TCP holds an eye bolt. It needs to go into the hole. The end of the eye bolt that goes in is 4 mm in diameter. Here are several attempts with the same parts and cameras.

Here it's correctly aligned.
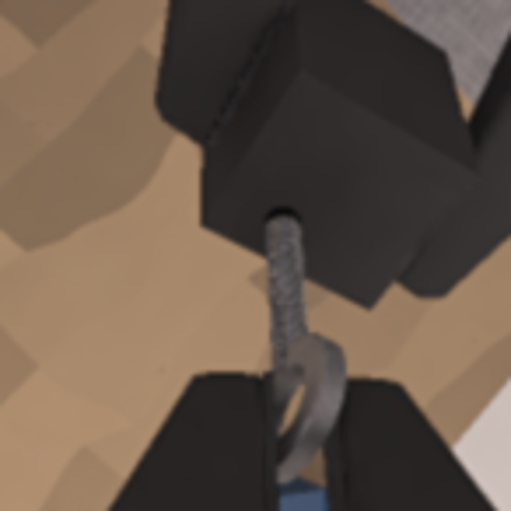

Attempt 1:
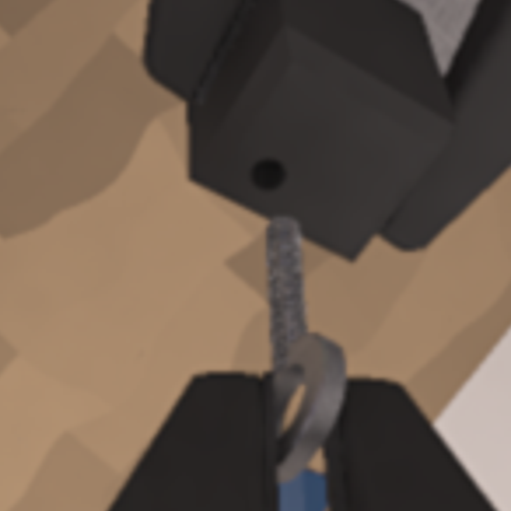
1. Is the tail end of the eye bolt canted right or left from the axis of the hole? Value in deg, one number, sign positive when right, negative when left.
-2
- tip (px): (282, 230)
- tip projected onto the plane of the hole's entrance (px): (277, 182)
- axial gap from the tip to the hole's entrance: 10.1 mm
